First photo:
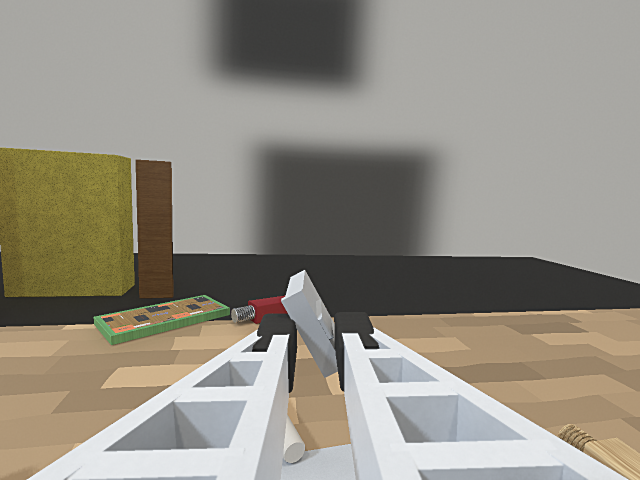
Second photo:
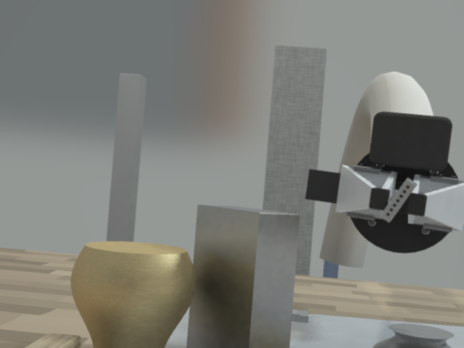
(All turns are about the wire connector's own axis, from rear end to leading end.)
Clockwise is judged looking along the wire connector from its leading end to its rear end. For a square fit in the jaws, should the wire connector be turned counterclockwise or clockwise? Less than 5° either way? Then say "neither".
counterclockwise

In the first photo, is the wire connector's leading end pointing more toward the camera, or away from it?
away

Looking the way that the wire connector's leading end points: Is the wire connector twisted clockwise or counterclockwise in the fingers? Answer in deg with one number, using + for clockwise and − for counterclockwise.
-27

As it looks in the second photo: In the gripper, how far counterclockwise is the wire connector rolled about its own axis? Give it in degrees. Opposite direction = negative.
-27
